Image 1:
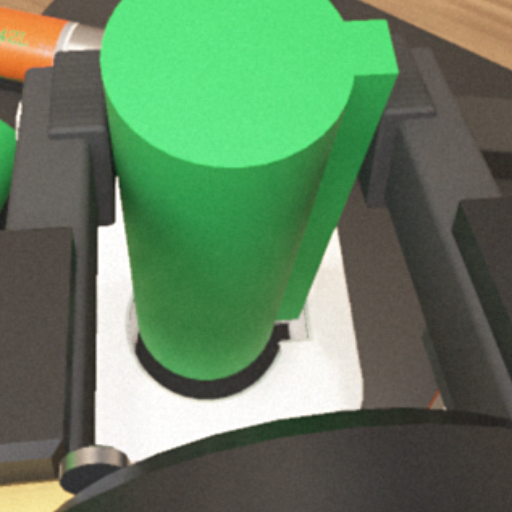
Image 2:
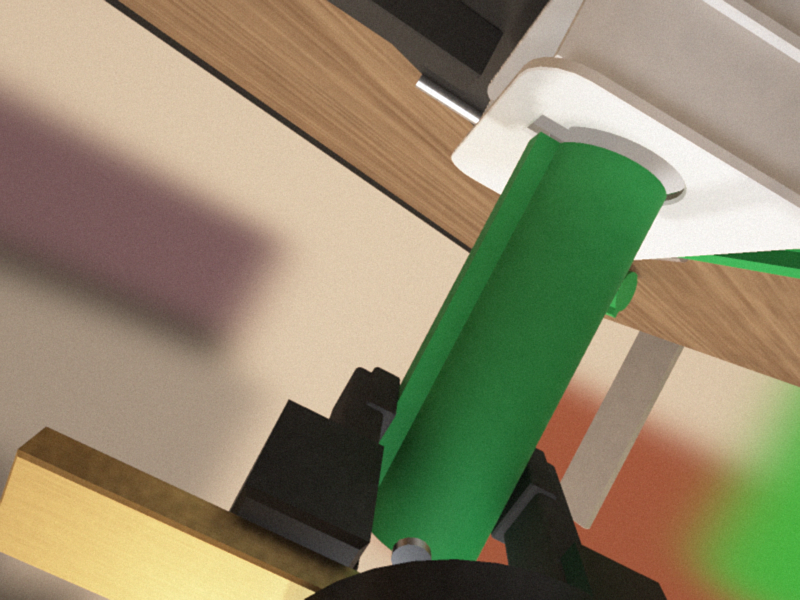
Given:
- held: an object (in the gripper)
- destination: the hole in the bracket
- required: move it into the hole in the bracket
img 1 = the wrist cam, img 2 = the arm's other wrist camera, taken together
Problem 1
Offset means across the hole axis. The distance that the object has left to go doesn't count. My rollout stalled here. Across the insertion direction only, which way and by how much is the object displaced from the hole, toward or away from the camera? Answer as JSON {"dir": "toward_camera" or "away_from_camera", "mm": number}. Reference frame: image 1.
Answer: {"dir": "away_from_camera", "mm": 2}

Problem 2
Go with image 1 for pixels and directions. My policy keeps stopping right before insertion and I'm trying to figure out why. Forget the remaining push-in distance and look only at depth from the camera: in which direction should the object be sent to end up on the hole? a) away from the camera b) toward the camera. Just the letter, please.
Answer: b

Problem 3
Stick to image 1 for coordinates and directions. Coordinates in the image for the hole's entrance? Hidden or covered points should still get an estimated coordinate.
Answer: (206, 319)

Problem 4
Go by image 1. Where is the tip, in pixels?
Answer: (205, 309)

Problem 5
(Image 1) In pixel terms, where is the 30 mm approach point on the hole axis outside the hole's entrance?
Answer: (211, 270)

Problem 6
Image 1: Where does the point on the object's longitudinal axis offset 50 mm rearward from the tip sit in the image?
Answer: (214, 215)

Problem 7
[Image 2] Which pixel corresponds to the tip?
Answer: (604, 176)

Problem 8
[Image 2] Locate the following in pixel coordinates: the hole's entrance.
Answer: (610, 168)

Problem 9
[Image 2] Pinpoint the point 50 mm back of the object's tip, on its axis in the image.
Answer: (506, 361)

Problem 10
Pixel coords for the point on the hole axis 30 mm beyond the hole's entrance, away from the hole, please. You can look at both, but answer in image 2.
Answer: (551, 281)

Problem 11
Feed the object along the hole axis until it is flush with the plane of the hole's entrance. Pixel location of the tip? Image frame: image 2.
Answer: (607, 170)

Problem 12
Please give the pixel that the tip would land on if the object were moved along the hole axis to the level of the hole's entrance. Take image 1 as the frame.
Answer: (205, 311)

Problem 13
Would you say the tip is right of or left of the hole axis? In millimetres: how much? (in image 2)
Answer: 0 mm
